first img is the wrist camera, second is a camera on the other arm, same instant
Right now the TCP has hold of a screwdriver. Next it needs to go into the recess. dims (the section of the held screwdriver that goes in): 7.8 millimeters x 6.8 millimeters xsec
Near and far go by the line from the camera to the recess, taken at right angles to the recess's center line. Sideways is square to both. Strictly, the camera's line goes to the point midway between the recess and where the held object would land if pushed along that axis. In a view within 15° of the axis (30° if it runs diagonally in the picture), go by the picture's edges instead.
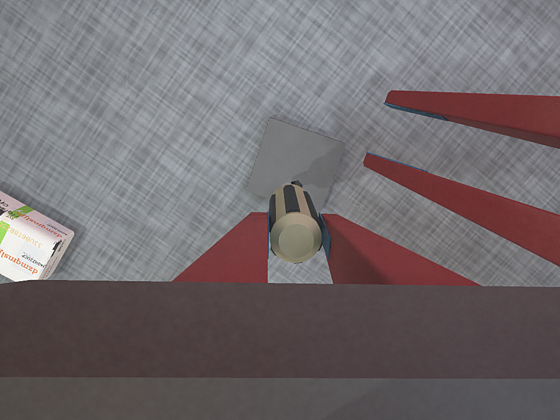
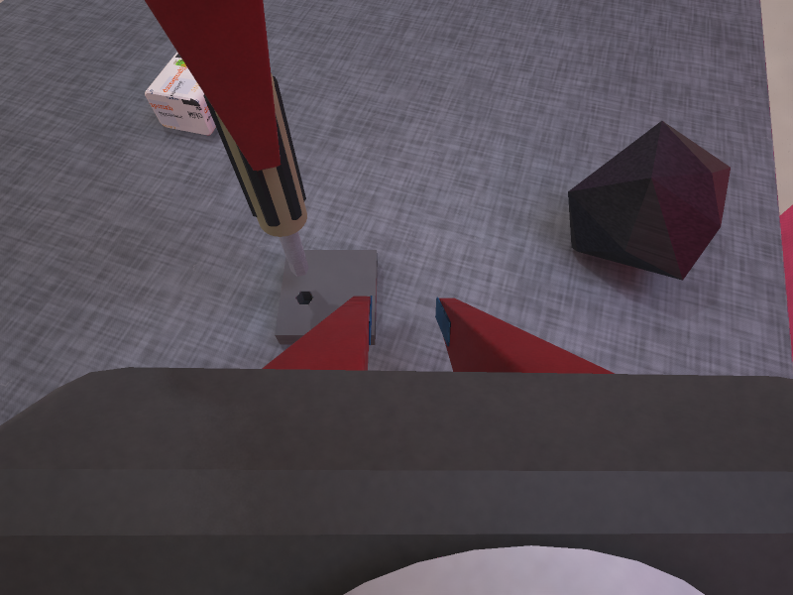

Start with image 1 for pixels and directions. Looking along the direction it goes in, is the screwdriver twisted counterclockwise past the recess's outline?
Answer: Yes.
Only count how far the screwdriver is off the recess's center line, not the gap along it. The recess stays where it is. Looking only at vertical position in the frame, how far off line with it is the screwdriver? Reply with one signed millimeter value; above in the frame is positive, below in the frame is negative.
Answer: +2.0 mm
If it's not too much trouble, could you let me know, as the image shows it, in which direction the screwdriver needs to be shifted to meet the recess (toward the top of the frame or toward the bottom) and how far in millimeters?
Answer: Toward the bottom of the frame, 2.0 mm
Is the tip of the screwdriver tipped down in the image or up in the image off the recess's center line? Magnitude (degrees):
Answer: 0°
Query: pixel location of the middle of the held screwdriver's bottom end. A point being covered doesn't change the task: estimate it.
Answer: (287, 188)
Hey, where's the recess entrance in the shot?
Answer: (295, 187)
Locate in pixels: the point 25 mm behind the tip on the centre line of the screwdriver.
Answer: (289, 198)
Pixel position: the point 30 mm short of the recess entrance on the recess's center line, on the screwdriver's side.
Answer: (299, 198)
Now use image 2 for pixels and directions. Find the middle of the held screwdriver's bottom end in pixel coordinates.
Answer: (300, 270)
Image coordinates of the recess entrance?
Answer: (304, 297)
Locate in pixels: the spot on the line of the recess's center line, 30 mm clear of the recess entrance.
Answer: (291, 261)
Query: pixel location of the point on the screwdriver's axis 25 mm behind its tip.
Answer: (288, 235)
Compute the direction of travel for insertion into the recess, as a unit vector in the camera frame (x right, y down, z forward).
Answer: [0.00, 0.48, 0.87]
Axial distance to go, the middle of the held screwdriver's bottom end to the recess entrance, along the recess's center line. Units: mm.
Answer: 14.6 mm
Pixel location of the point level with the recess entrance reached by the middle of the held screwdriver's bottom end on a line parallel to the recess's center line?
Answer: (306, 286)
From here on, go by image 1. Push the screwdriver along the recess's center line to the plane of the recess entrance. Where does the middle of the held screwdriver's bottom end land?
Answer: (286, 183)
